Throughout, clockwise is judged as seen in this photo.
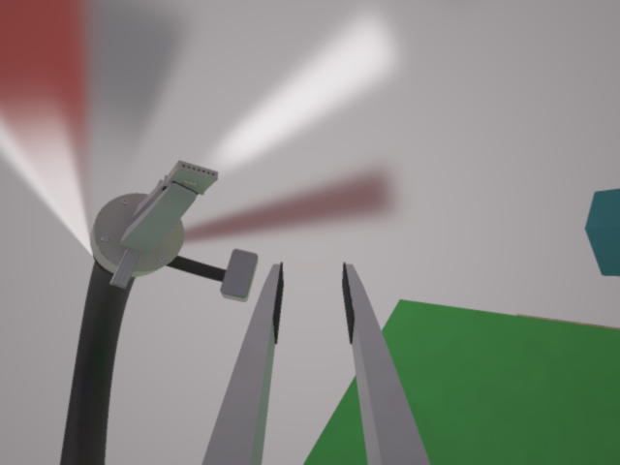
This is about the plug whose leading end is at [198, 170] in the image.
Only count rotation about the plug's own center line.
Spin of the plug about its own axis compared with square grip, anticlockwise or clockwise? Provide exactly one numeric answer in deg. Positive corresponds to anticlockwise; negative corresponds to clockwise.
14
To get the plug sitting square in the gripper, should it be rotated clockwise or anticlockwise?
Clockwise
